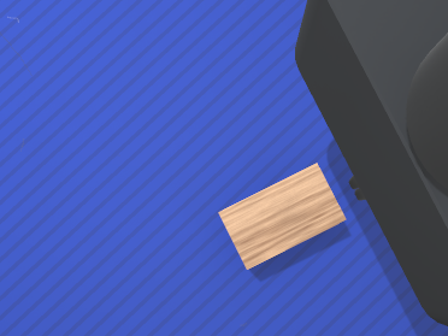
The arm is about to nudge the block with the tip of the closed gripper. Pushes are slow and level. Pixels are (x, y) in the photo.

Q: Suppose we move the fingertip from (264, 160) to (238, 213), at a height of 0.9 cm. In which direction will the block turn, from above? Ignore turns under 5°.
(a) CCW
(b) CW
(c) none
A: a

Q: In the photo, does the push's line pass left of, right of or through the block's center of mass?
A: Left of it

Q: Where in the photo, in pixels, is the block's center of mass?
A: (279, 218)

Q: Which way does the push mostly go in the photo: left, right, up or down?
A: down
